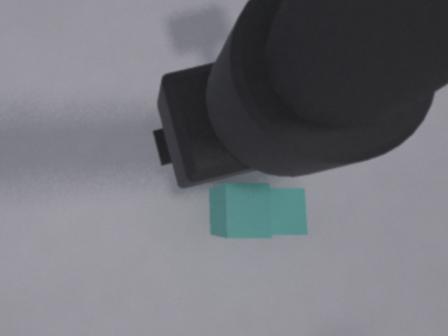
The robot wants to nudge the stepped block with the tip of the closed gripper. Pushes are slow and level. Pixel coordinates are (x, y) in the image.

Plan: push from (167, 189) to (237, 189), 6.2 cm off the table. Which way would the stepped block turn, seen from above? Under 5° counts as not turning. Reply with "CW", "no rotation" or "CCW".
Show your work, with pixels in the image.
In the image, it goes mostly right.
The center of mass is at (246, 211). Projected to the push's height, it's at (258, 210).
The push's line passes above the center of mass.
Pushing right, above the center of mass, turns it clockwise.
Answer: CW
